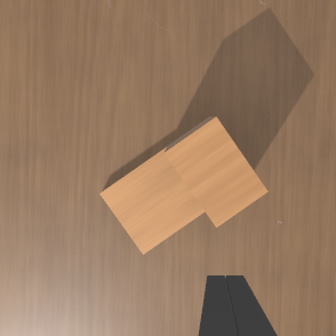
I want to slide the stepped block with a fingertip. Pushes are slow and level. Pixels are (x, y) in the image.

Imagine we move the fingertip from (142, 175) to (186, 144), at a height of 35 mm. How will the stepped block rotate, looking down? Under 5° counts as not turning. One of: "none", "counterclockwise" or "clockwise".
clockwise
